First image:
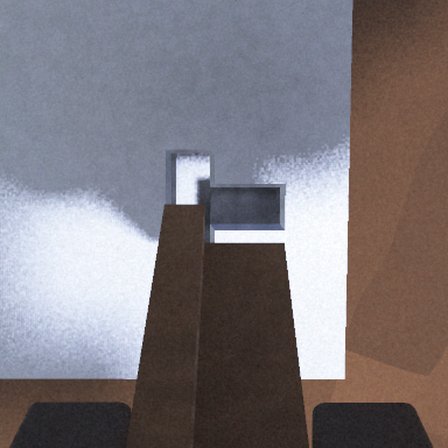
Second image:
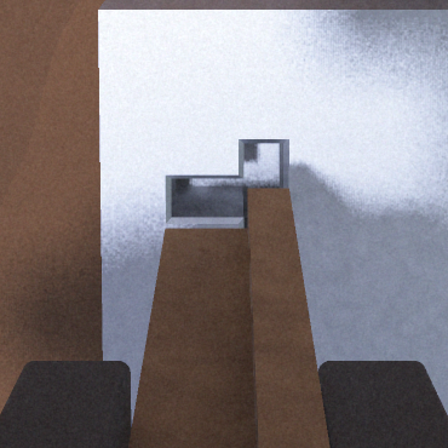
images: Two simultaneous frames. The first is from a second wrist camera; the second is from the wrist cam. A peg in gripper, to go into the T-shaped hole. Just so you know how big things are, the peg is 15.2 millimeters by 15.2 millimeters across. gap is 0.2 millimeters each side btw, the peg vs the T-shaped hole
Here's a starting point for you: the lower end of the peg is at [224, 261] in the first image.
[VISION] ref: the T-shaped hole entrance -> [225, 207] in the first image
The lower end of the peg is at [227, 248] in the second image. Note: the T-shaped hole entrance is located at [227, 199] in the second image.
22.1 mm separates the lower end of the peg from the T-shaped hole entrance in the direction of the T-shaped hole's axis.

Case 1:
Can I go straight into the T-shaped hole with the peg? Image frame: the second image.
Yes. It's lined up and straight, so push it straight in.
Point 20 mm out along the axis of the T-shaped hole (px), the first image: [225, 255]
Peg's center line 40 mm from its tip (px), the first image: [222, 406]
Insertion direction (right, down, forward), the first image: [0.00, -0.20, 0.98]
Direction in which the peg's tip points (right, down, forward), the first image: [0.00, -0.20, 0.98]
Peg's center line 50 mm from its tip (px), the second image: [224, 425]
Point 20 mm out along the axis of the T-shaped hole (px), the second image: [226, 242]
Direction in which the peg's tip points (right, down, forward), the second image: [0.00, -0.13, 0.99]
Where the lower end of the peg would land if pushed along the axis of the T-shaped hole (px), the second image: [227, 199]
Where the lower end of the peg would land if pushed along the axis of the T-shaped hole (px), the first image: [225, 207]
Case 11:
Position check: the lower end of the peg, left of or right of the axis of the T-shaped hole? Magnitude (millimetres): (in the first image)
Left, 0.1 mm
